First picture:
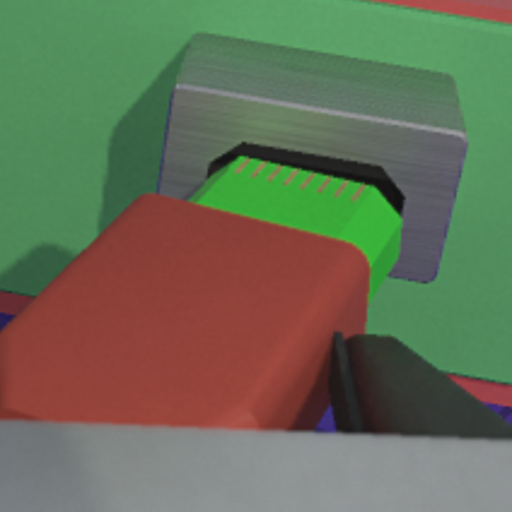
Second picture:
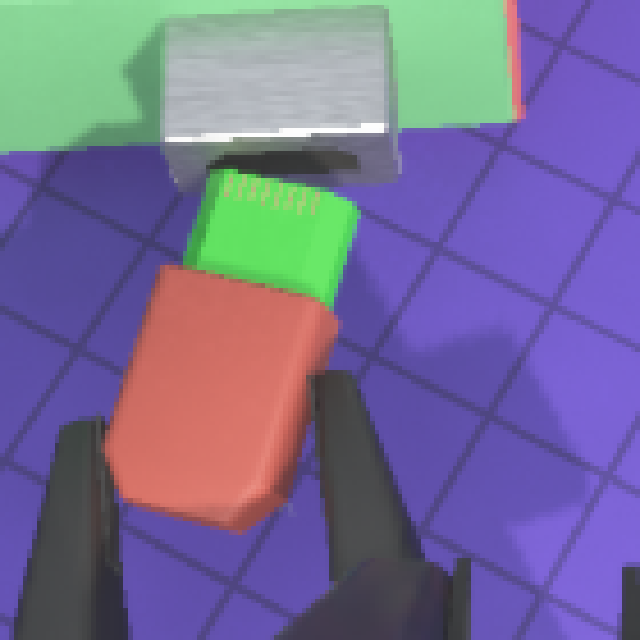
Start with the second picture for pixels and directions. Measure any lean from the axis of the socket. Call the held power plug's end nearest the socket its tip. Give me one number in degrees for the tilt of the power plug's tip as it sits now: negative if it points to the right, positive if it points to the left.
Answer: -17°

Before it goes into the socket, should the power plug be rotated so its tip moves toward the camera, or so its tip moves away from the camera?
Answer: It should be rotated so its tip moves away from the camera.
